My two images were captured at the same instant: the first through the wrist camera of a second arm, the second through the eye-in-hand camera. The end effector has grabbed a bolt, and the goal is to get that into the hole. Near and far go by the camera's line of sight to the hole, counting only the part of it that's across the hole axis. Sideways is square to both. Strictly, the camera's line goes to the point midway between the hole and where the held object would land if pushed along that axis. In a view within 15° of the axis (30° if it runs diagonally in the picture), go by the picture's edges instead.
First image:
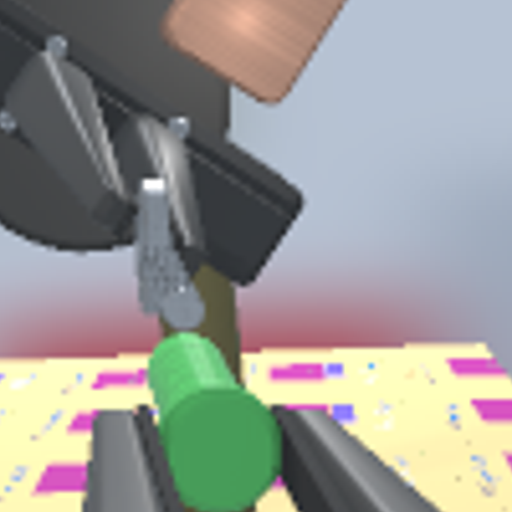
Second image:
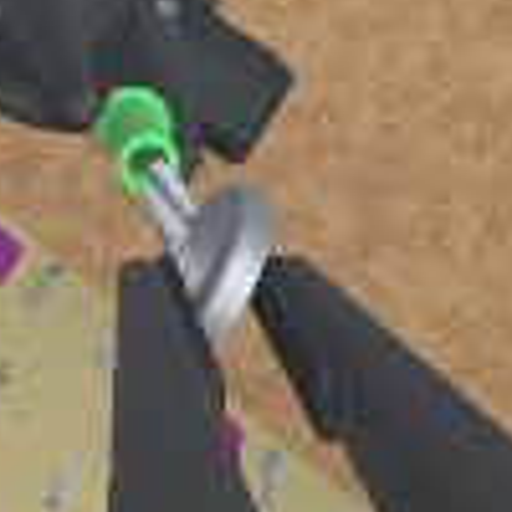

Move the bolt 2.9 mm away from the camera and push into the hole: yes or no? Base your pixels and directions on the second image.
Yes. It's already straight, so go ahead.
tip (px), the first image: (184, 310)
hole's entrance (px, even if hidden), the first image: (185, 371)
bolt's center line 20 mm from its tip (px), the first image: (164, 270)
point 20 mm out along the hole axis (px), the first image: (163, 321)
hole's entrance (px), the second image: (149, 165)
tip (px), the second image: (158, 181)
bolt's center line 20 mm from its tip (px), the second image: (181, 232)
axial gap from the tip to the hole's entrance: 17.2 mm
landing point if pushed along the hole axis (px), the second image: (143, 144)
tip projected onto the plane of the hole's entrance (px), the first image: (205, 353)
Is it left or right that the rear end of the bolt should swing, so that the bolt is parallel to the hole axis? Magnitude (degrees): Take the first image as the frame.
0.2° left
